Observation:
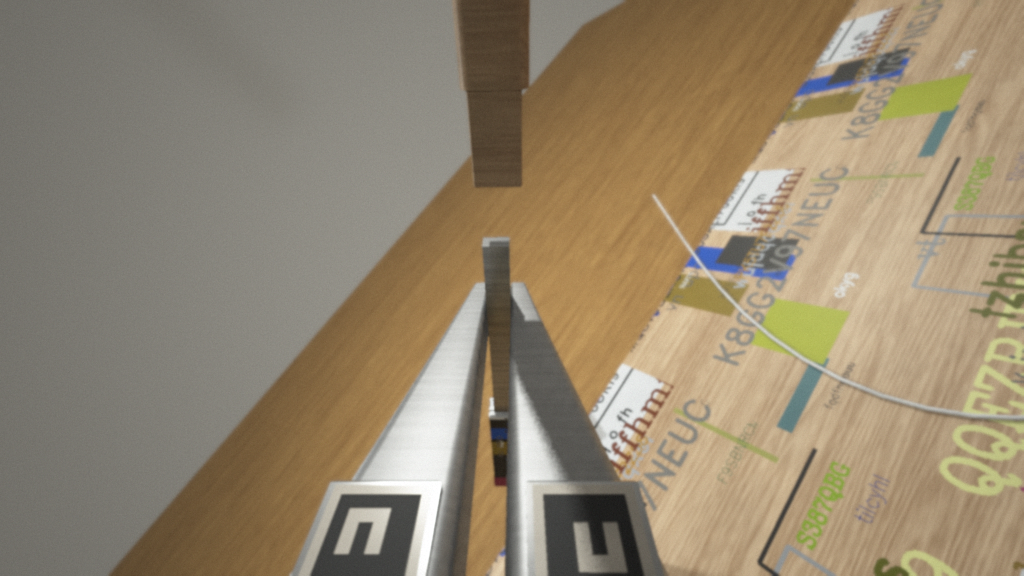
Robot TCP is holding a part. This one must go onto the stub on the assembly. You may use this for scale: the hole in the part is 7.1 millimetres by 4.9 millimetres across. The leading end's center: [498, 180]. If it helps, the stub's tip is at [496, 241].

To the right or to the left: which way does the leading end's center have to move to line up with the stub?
left
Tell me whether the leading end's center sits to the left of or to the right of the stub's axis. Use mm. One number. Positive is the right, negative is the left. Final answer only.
1
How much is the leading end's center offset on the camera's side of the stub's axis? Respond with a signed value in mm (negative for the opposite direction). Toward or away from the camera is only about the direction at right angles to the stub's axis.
-6
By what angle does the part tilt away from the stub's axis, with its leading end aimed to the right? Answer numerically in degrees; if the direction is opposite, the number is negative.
0
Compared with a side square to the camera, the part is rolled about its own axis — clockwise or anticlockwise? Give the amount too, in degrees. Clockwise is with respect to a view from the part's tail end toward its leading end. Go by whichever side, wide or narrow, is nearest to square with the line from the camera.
clockwise, 3°
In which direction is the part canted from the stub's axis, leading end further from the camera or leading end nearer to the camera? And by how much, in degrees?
0°
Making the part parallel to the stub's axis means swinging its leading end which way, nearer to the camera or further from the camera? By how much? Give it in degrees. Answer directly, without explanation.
0°
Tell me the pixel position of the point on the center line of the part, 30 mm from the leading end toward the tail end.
[492, 33]
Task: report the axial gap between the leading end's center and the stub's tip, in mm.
14 mm
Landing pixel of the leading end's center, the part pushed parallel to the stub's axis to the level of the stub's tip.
[500, 231]
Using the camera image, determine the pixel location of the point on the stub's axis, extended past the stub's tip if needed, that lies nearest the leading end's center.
[493, 189]
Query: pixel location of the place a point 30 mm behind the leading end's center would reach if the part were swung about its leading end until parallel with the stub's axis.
[492, 33]
